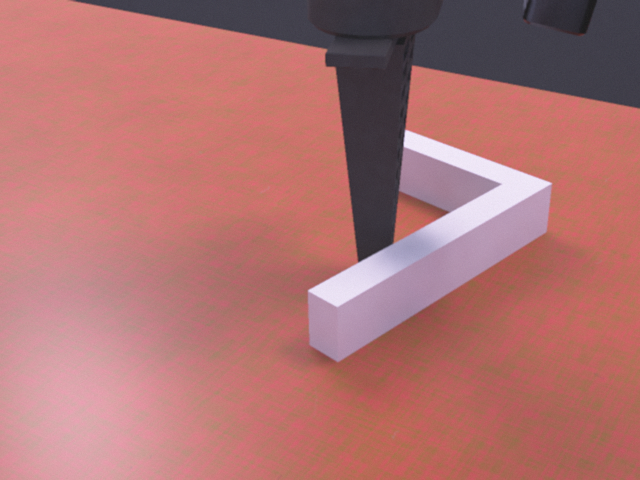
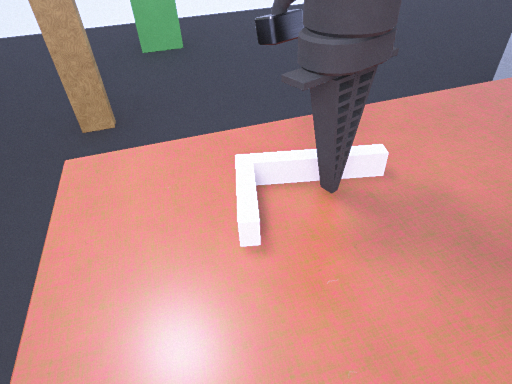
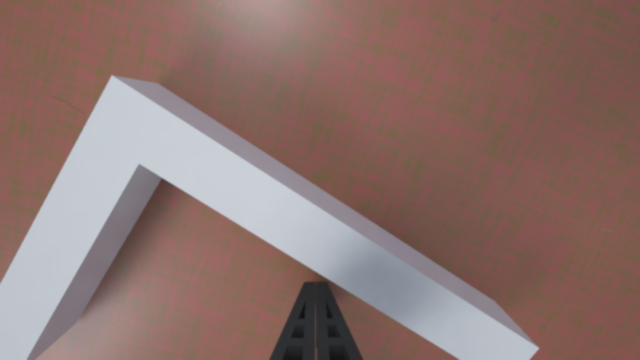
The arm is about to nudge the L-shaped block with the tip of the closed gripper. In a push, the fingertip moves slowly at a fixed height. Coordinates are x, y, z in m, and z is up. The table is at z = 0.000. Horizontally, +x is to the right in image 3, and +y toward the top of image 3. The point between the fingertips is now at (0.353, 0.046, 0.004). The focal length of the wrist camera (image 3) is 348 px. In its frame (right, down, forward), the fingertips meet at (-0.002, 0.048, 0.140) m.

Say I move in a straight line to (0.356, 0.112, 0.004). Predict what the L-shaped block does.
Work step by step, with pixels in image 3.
The push goes from (315, 299) to (324, 135).
In image 3, it goes mostly up.
The center of mass is at (240, 235). Projected to the push's height, it's at (245, 226).
The push's line passes right of the center of mass.
Pushing up, right of the center of mass, turns it counterclockwise.
Answer: It slides, and turns counterclockwise by about 35° (seen from above).

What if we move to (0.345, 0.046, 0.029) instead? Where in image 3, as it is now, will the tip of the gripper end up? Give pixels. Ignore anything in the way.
(293, 337)
